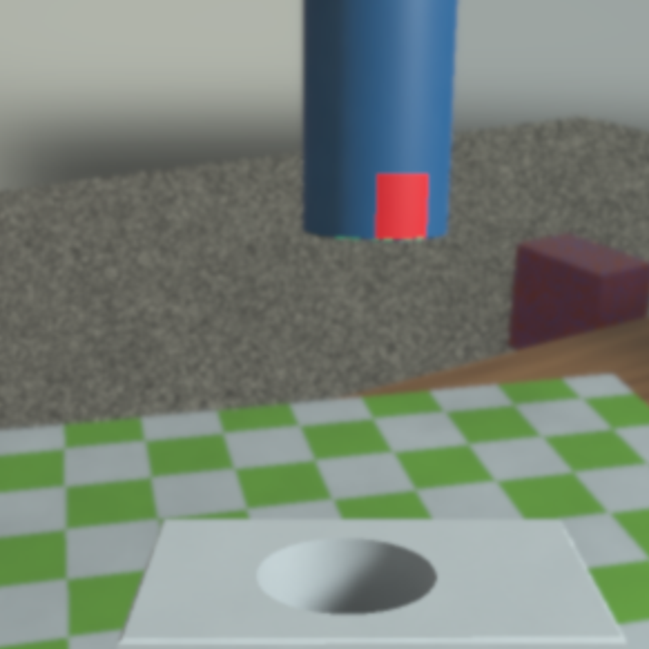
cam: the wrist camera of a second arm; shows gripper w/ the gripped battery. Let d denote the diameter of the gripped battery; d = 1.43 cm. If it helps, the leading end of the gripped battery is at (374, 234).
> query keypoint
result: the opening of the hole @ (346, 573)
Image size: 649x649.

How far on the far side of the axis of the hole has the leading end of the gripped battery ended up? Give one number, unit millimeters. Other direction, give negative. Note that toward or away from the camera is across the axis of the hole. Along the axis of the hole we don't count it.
16.3

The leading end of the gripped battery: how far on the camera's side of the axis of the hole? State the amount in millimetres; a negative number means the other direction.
-16.3

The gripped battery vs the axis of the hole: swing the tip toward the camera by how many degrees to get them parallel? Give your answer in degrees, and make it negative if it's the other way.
-1

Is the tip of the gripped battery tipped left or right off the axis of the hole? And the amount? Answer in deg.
0°

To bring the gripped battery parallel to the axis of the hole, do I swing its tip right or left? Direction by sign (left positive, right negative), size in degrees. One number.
0

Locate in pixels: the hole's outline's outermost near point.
(345, 614)

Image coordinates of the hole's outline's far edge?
(348, 538)

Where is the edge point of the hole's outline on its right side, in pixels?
(436, 574)

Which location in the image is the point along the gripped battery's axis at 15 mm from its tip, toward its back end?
(378, 70)

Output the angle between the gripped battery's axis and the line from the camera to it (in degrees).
84°

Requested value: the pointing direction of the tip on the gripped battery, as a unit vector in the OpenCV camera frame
[-0.02, 0.94, 0.35]

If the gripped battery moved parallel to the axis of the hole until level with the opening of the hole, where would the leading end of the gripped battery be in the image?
(369, 510)
